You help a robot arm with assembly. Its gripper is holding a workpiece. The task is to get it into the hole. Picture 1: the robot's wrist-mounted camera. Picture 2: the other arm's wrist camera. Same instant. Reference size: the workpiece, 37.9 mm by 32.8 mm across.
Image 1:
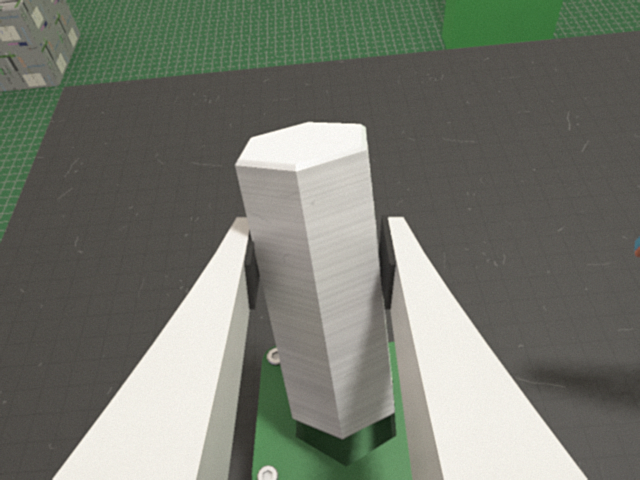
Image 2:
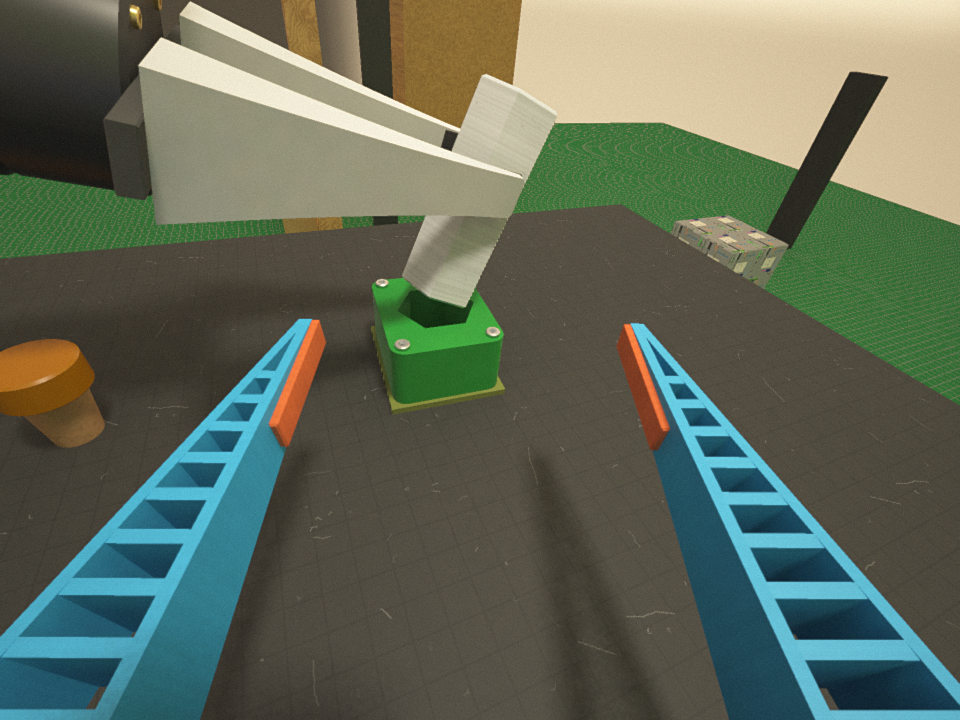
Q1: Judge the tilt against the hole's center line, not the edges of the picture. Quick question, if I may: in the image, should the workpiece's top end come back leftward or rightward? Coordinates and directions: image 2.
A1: It should come back 22° leftward.
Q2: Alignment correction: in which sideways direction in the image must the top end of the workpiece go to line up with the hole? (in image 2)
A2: Left
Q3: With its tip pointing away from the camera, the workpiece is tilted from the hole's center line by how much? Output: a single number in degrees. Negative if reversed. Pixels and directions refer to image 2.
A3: -11
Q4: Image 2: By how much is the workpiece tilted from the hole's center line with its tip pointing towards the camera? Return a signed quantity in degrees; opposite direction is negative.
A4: 11
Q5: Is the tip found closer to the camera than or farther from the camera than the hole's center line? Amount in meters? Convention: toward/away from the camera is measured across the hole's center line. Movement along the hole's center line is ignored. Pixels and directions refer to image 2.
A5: 0.000 m
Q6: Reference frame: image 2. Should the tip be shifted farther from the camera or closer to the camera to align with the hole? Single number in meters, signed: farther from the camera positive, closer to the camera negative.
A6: 0.000
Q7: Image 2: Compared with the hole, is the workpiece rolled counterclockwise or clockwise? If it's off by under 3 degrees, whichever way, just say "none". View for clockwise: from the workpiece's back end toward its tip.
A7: none
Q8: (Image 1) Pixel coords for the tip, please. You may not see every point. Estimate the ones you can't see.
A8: (344, 396)
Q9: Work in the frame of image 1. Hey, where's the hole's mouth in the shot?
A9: (345, 407)
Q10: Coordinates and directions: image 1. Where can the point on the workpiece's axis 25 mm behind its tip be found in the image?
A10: (334, 337)
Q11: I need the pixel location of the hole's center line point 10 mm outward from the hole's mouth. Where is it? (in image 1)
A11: (344, 396)
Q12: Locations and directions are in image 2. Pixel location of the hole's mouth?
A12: (436, 306)
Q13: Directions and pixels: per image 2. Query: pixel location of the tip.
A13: (436, 288)
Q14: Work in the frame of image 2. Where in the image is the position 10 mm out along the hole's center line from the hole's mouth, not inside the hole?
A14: (436, 288)
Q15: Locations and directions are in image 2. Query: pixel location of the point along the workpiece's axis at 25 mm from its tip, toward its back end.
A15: (457, 241)
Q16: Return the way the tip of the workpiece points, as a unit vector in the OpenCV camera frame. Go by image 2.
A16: [-0.42, 0.81, 0.40]
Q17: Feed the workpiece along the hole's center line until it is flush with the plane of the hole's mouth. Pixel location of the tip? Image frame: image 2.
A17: (436, 306)
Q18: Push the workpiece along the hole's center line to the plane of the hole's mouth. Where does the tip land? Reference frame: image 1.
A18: (345, 407)
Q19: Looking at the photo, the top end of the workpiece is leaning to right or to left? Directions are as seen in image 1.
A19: left
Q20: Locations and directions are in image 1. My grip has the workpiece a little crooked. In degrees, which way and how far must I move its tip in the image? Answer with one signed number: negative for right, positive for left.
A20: 3°
